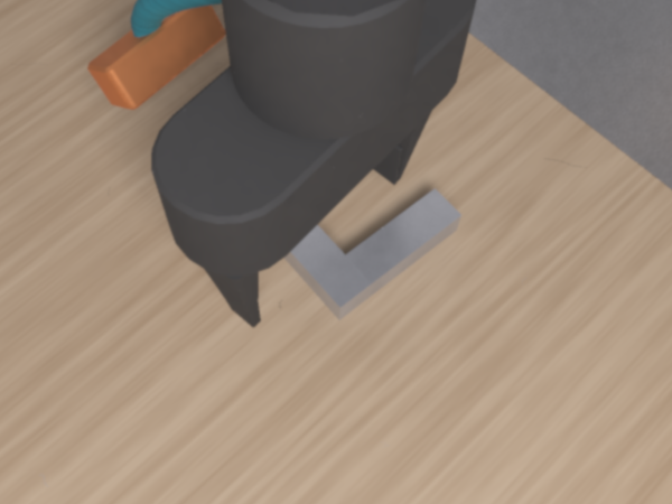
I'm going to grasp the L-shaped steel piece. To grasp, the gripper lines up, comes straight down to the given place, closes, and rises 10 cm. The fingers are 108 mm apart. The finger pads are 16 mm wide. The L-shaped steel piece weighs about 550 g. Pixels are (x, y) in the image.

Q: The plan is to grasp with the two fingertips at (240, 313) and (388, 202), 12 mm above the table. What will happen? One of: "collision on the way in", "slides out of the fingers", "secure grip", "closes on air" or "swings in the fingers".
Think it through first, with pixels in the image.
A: Way in: clear.
The fingers overlap it by 7 mm from their tips.
Width at the pads: 22 mm
Once gripped, the pads press on it head-on.
Weight: about 550 g
Center of mass: (340, 240), 18 mm horizontally from the middle of where it's gripped
The pads can hold that.
Answer: secure grip
